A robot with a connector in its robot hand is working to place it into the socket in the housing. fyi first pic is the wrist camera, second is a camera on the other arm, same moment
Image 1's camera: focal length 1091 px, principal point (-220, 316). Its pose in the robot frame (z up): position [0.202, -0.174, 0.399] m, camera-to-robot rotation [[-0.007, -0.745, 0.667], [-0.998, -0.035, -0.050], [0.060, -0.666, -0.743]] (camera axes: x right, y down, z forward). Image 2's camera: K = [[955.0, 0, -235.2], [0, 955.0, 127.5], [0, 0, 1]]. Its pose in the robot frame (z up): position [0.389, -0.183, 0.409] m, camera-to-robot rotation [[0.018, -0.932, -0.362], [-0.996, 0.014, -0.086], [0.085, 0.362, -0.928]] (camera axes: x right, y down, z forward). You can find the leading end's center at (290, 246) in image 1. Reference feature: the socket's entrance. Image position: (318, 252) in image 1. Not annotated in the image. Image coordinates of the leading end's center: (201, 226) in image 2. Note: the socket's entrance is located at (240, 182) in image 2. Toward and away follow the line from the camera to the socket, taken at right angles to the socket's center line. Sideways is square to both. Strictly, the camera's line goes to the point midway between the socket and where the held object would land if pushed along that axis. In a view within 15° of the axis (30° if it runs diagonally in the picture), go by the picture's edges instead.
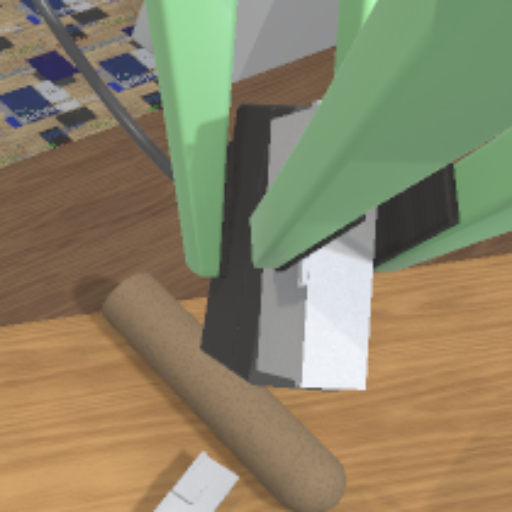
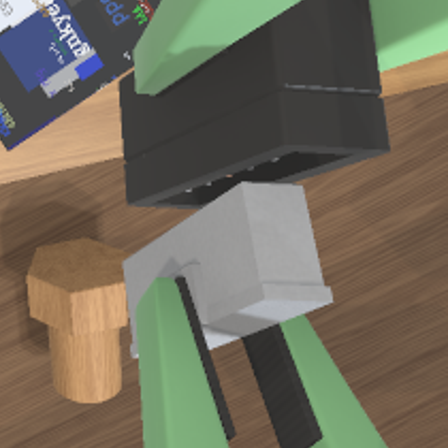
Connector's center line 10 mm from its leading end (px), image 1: (321, 246)
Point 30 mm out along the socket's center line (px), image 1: (418, 285)
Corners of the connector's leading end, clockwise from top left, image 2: (122, 260), (240, 180), (302, 183), (170, 262)
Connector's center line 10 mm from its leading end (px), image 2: (212, 290)
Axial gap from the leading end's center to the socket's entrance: 0.76 cm
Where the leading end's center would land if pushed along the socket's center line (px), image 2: (197, 177)
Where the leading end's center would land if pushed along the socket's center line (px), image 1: (270, 240)
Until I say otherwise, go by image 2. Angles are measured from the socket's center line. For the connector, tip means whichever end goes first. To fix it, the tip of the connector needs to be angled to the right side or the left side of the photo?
It needs to be angled to the right side.
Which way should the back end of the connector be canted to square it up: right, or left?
It should be canted left.
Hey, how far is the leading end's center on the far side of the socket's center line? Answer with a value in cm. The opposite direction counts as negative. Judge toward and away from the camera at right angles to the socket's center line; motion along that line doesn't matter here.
-0.54
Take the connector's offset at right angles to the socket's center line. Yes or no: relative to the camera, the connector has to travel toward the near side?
No
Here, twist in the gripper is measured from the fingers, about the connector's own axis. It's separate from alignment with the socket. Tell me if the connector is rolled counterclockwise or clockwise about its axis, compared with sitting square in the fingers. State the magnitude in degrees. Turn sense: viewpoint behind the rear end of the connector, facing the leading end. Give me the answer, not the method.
0.0°
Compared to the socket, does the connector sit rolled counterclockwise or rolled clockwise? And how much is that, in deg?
2.5° counterclockwise
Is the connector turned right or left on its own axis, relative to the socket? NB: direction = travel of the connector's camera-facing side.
Left
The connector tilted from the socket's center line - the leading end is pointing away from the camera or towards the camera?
Away
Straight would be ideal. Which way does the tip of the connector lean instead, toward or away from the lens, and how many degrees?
Away from the lens, 7.7°
